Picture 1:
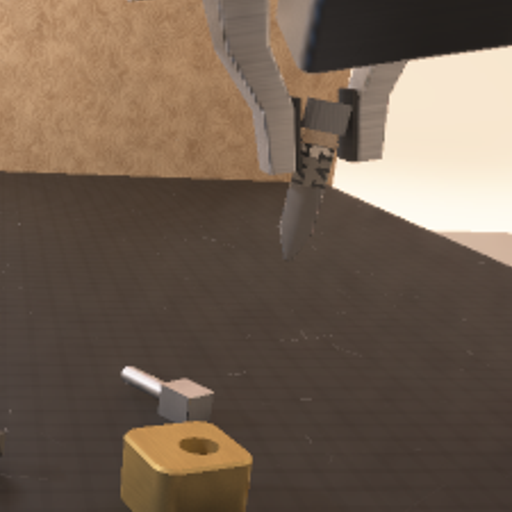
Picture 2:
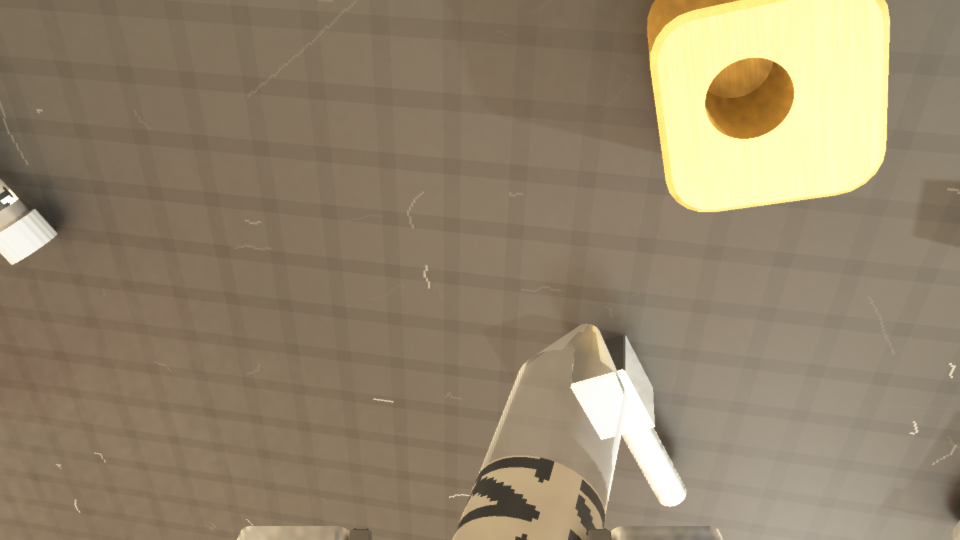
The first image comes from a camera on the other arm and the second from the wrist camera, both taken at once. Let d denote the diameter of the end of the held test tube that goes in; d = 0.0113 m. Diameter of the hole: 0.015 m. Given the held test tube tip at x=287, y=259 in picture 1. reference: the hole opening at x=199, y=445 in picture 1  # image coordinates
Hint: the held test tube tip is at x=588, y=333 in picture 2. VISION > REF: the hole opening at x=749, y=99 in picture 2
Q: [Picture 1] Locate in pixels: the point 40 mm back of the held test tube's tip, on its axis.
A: x=321, y=133
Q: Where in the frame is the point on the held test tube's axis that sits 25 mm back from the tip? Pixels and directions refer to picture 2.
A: x=536, y=511
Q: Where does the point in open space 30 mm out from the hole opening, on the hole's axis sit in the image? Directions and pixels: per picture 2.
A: x=777, y=172
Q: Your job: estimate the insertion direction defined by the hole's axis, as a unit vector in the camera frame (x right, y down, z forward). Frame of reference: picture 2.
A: [0.17, -0.54, 0.82]
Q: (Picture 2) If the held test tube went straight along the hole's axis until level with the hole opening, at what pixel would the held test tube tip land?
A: x=603, y=116
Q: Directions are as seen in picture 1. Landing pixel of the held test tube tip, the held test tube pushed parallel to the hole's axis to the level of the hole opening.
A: x=262, y=439
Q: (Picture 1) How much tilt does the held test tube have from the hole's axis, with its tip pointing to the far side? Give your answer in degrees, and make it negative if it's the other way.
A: -2.4
